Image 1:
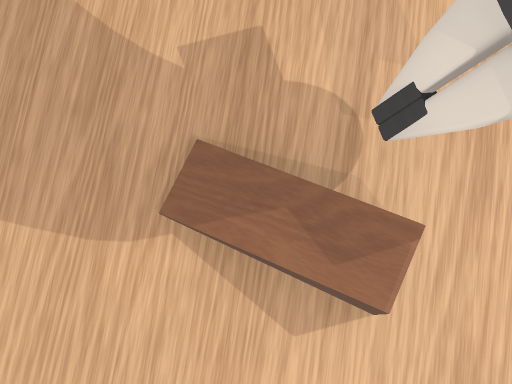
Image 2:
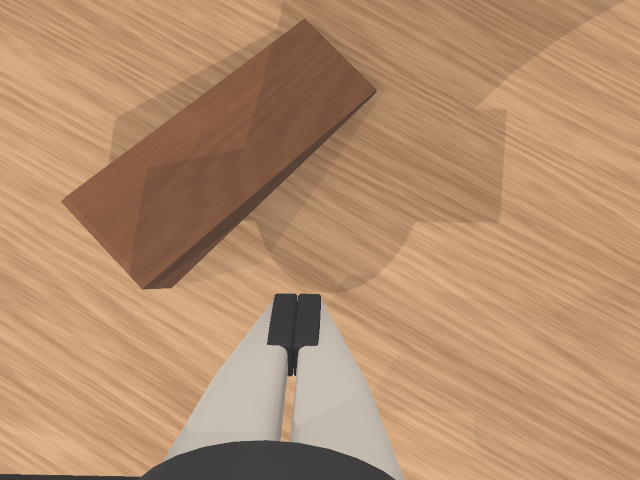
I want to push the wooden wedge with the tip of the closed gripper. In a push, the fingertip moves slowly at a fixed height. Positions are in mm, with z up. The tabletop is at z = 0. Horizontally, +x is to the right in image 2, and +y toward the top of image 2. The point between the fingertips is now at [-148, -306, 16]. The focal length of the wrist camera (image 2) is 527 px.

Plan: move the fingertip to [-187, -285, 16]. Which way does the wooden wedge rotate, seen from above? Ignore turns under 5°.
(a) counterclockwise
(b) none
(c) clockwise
c

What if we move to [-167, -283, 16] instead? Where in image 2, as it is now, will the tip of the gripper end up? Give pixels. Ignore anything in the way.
[238, 230]
